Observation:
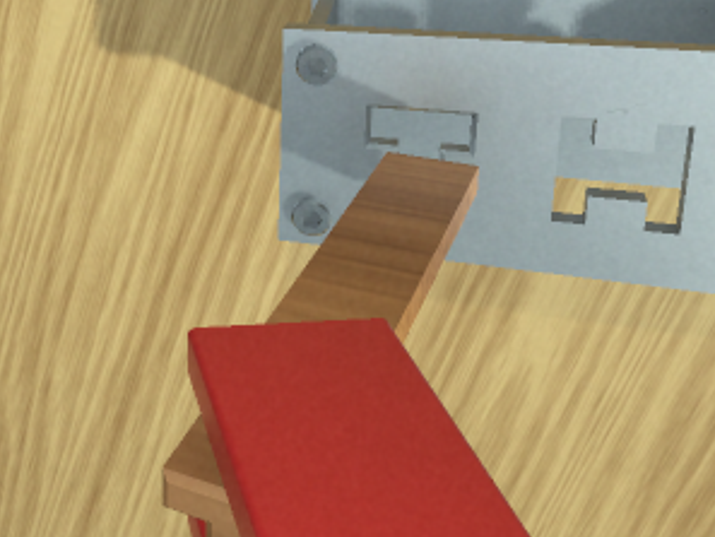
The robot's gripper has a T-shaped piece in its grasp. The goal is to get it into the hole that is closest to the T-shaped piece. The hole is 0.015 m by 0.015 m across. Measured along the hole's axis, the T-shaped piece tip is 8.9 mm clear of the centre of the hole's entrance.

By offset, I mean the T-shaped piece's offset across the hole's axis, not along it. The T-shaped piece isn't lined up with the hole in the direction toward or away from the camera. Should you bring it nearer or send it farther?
Nearer

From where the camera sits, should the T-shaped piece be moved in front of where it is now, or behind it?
in front

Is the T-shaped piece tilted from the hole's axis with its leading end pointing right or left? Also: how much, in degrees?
right, 10°

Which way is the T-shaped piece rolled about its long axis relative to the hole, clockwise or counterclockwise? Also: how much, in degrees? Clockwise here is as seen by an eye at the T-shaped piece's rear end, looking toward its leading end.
0°

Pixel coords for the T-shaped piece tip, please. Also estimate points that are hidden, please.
(430, 196)

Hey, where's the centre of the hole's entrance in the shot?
(418, 156)

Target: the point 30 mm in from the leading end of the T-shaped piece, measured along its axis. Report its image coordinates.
(380, 283)

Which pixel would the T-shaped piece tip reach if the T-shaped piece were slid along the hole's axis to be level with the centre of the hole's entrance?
(432, 174)
